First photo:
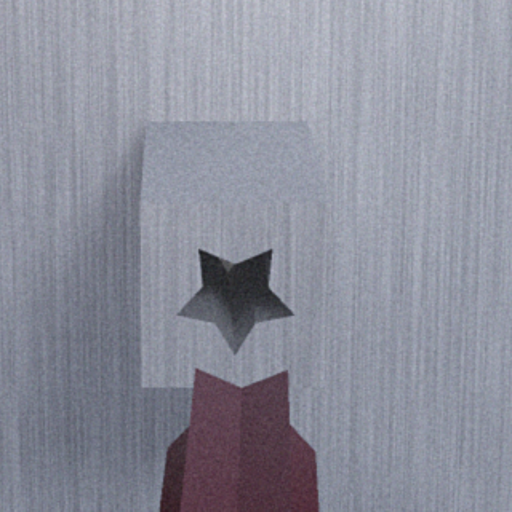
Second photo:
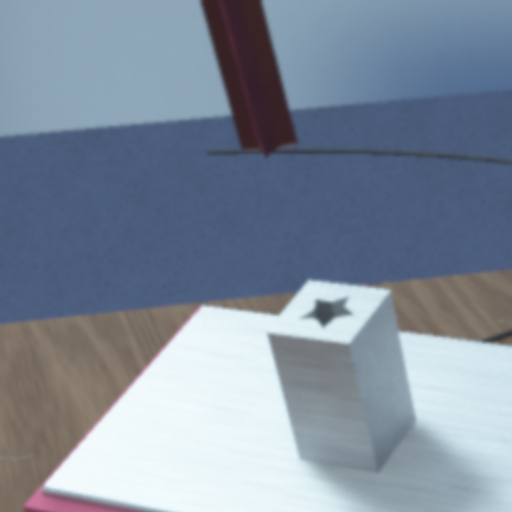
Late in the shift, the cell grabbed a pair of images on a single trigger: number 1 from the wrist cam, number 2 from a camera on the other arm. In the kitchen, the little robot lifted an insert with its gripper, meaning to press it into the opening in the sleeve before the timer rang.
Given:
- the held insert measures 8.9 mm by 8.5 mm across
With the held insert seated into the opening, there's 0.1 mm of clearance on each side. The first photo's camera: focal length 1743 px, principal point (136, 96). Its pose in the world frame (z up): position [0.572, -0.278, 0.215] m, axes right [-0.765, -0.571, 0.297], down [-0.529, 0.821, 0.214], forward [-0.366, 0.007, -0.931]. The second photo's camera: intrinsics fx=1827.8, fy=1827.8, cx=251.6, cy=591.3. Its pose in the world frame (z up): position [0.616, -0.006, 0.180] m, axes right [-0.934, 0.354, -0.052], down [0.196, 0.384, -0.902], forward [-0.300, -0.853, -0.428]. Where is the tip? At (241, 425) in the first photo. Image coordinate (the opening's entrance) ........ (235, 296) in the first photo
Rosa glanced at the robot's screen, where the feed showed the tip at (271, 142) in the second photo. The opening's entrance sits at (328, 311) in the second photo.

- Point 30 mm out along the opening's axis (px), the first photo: (250, 463)
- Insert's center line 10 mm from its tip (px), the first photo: (238, 501)
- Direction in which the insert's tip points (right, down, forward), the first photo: [0.07, -0.23, 0.97]
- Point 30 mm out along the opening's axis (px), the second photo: (289, 144)
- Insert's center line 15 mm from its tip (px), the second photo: (248, 53)
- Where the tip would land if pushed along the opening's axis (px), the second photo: (312, 311)
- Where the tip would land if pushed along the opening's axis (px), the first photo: (227, 263)
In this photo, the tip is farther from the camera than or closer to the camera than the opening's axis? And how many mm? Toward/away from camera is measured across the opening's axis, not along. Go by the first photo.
3 mm closer
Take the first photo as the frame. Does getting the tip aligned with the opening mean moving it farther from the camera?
Yes
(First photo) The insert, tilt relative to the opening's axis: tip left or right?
Right
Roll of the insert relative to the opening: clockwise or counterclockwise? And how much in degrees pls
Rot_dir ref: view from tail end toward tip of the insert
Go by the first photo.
0°
